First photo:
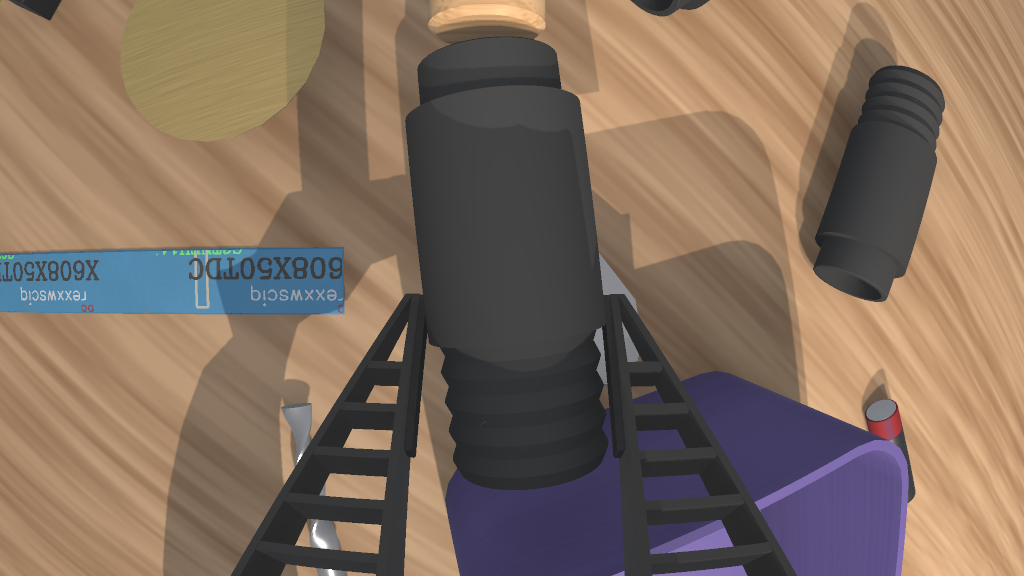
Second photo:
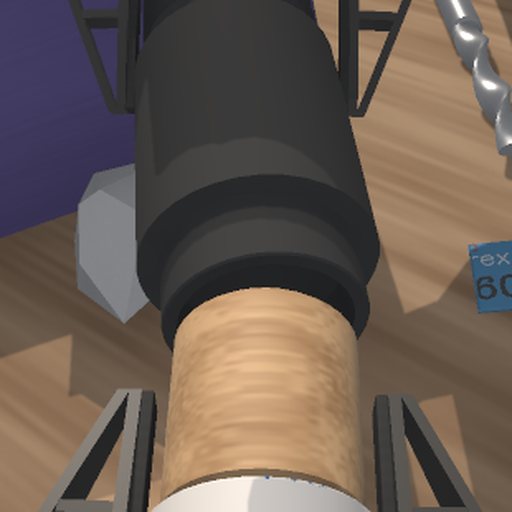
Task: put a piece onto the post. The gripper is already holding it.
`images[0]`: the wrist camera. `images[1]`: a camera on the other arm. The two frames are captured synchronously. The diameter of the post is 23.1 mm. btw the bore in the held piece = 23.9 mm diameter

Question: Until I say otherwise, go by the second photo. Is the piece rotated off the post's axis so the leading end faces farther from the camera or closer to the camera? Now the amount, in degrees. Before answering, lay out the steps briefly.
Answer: Leading end at (266, 323)
50 mm back along its center line: (236, 89)
If it were straight, that would be at (270, 100)
The difference has a component of 11.1 px closer to the camera
At about 4.73 px/mm, that's 11.1 / 4.73 = 2.3 mm
Its rear end leans asin(2.3 / 50) = 3° that way, so its leading end points farther from the camera
Final answer: 3 deg farther

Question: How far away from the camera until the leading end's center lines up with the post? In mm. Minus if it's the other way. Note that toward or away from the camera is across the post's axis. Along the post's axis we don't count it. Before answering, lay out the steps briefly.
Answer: The second photo: leading end at (266, 323), post at (266, 341)
The first photo: leading end at (487, 63), post at (486, 33)
Let g be the gap along the axis, d the offset away from the second photo's camera, and s the offset to the right in the second photo
s ≈ 0.0 mm
In the second photo it looks 2.3 mm out along the axis: 0.78 g - 0.63 d = 2.3
In the first photo it looks 6.1 mm out along the axis: 0.94 g + 0.35 d + 0.02 s = 6.1
Solving: g = 5.4 mm, d = 3.0 mm
Final answer: -3.0

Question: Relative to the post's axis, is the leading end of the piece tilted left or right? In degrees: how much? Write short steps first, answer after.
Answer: Leading end at (266, 323)
50 mm back along its center line: (236, 89)
If it were straight, that would be at (270, 100)
The difference has a component of 33.5 px left
At about 5.93 px/mm, that's 33.5 / 5.93 = 5.6 mm
Its rear end leans asin(5.6 / 50) = 6° that way, so its leading end points right
Final answer: 6 deg right

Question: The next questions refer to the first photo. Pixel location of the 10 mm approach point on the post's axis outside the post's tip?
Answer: (486, 80)

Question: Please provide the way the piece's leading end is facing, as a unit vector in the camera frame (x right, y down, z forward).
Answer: [-0.11, -0.99, -0.05]

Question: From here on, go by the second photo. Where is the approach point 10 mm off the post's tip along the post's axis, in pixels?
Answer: (267, 283)

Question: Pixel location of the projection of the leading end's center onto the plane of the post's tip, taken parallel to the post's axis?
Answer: (265, 355)

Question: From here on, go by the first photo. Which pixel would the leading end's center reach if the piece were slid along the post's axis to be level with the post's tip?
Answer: (487, 38)
